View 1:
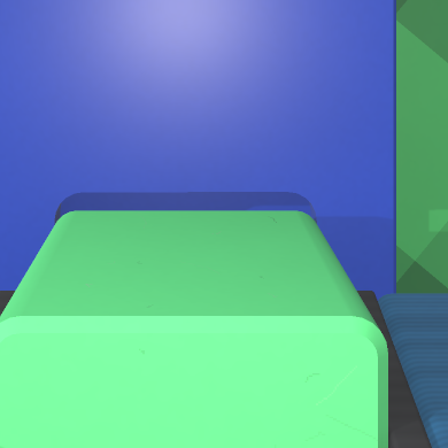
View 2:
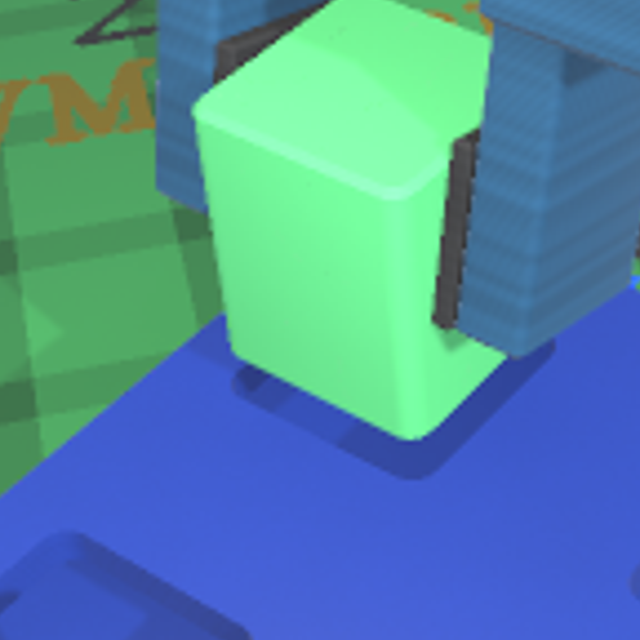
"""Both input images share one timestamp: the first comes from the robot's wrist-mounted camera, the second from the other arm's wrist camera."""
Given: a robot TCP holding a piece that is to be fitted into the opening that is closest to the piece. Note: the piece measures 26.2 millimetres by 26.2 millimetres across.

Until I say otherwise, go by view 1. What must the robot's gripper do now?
It's lined up and straight, so guide it straight in.
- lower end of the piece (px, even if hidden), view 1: [186, 341]
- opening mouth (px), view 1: [185, 323]
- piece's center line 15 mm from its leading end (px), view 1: [186, 407]
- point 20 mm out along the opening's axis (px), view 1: [187, 407]
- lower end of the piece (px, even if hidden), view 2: [392, 331]
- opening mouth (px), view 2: [394, 363]
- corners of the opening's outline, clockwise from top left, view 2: [219, 386], [373, 253], [566, 340], [418, 488]
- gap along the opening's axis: 5 mm
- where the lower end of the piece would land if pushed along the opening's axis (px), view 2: [395, 362]
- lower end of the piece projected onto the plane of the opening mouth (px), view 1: [185, 325]
